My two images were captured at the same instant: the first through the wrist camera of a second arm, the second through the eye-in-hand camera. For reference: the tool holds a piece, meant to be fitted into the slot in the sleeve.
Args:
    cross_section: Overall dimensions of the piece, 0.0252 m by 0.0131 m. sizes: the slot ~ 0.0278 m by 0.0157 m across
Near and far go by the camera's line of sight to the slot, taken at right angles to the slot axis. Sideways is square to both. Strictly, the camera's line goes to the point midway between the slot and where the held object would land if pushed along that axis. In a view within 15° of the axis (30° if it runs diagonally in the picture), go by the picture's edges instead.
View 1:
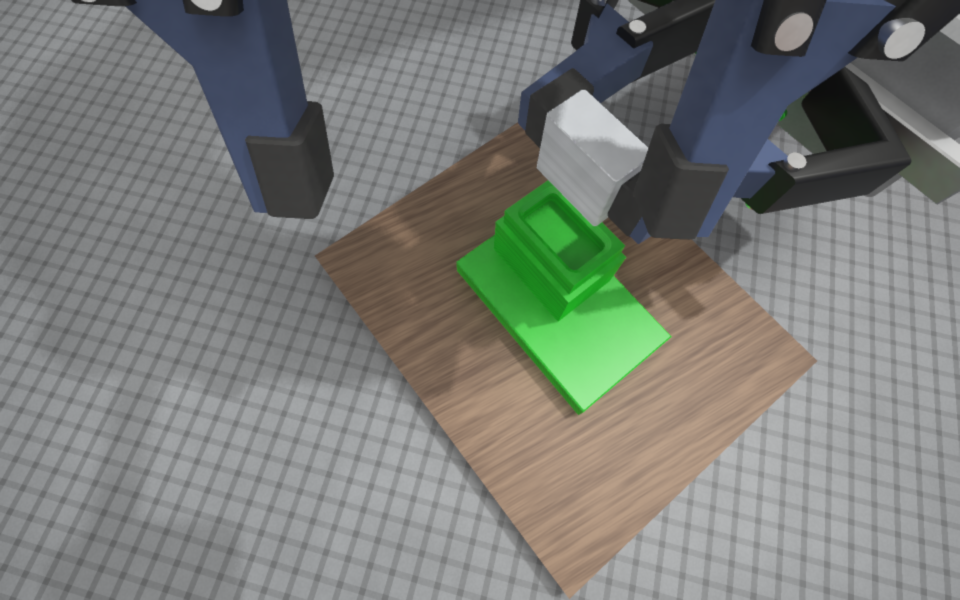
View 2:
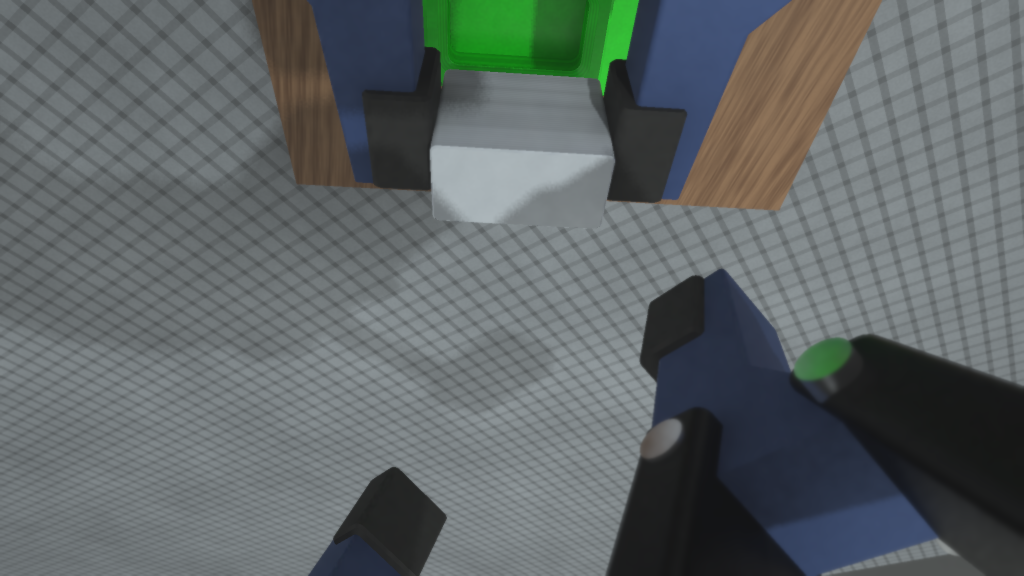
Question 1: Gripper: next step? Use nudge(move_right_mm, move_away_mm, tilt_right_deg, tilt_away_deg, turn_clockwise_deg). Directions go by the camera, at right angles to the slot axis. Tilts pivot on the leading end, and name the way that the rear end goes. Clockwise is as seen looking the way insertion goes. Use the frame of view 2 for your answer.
nudge(-0.7, -0.7, 0, 0, 0)
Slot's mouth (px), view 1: [564, 227]
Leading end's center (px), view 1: [581, 184]
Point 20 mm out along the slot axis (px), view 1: [575, 196]
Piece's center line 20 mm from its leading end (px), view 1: [597, 139]
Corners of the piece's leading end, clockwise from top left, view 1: [535, 167], [568, 144], [628, 202], [594, 227]
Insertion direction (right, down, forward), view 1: [-0.01, 0.34, 0.94]
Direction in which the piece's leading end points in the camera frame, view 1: [-0.01, 0.34, 0.94]
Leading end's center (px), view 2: [520, 109]
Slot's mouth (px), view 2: [516, 34]
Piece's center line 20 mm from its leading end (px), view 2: [520, 181]
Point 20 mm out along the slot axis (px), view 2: [516, 83]
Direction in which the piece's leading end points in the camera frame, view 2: [0.01, -0.72, 0.69]
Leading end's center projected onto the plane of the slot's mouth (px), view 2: [520, 37]
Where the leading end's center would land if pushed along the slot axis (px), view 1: [564, 230]
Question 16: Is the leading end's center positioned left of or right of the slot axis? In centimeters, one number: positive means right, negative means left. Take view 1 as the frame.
+0.03
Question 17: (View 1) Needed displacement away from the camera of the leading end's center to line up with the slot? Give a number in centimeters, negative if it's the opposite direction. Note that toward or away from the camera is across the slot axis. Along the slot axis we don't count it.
+0.09
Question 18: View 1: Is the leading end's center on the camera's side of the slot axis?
Yes
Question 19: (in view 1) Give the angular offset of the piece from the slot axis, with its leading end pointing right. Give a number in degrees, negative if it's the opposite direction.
0
